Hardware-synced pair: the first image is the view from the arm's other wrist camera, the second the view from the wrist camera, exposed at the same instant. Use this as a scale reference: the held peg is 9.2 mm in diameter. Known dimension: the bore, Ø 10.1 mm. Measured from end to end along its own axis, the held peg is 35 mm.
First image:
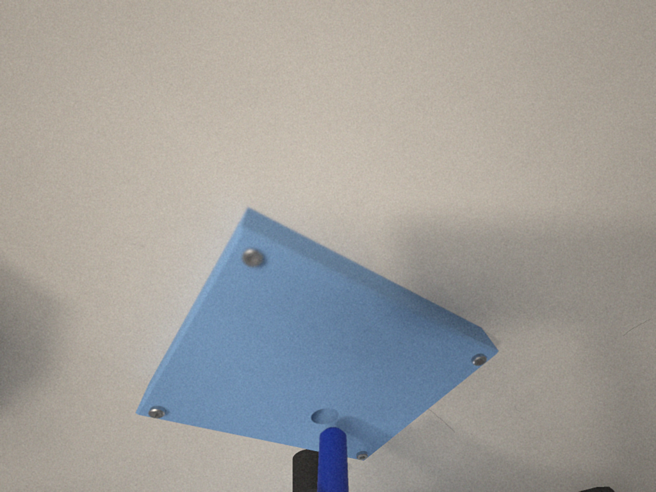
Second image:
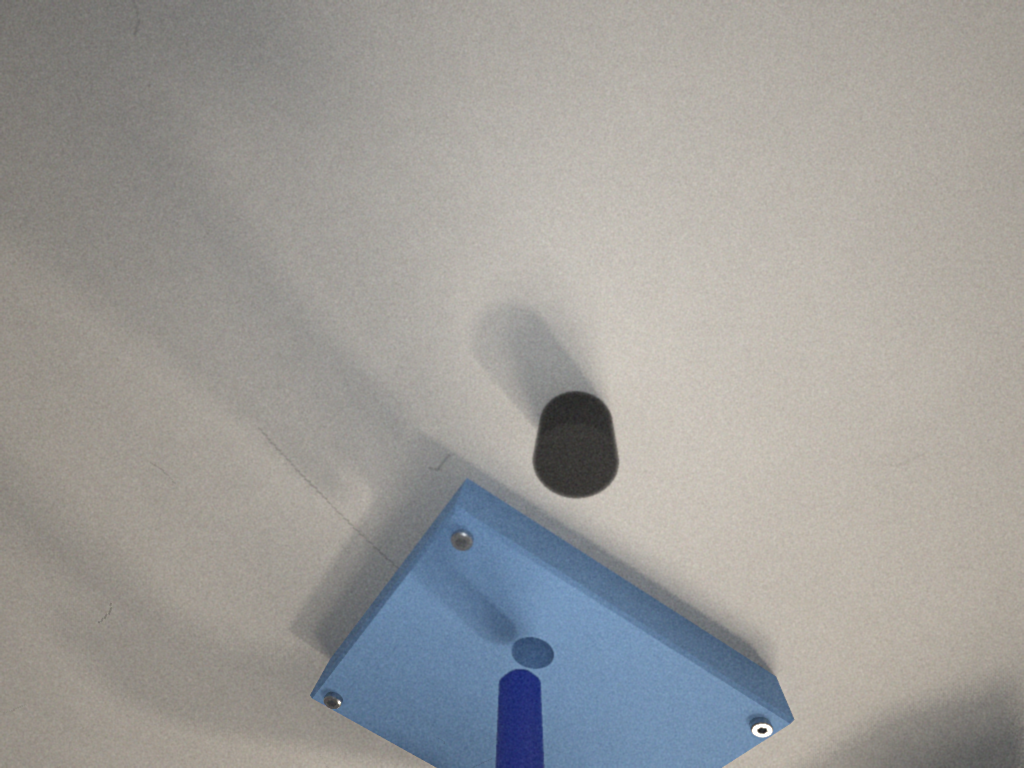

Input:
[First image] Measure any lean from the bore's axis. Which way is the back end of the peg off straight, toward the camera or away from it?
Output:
Toward the camera, by 5°.

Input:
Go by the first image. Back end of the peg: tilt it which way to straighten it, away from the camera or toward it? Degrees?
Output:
Away from the camera, 5°

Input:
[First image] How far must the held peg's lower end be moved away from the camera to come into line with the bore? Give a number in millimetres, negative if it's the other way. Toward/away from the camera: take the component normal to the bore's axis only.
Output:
0

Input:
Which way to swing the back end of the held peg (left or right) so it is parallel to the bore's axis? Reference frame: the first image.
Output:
right

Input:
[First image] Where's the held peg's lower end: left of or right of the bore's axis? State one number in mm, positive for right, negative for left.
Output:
2
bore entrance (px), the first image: (324, 416)
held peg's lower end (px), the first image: (333, 432)
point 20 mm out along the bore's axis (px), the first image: (331, 482)
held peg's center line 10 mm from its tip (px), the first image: (333, 464)
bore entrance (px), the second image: (532, 653)
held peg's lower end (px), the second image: (519, 677)
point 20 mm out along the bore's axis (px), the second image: (522, 745)
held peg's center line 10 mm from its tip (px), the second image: (519, 727)
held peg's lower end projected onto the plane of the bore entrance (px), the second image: (523, 653)
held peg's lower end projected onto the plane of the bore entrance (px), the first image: (331, 415)
